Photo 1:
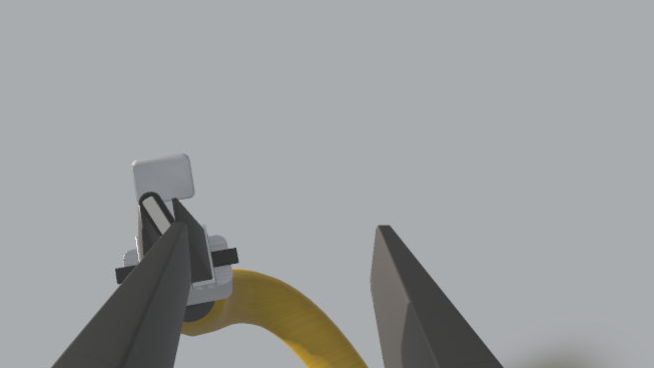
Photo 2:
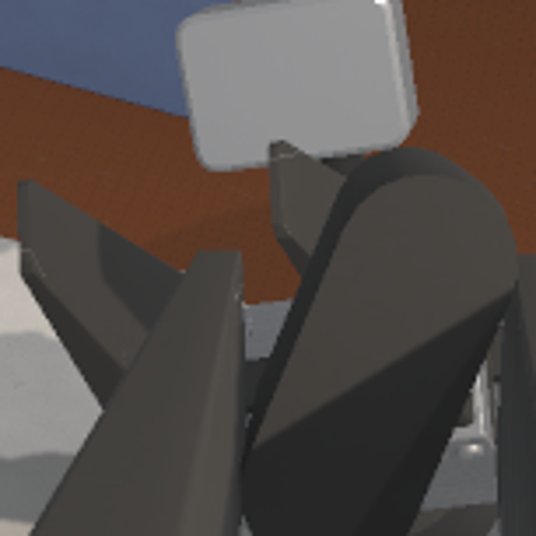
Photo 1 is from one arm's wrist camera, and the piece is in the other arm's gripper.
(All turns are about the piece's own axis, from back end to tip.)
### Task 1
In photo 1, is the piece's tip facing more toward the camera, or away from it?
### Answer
toward

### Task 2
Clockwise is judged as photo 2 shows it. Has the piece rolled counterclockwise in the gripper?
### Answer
no

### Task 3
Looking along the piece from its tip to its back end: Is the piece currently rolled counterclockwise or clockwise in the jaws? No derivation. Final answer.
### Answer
counterclockwise

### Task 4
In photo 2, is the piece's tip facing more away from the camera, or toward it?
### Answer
away
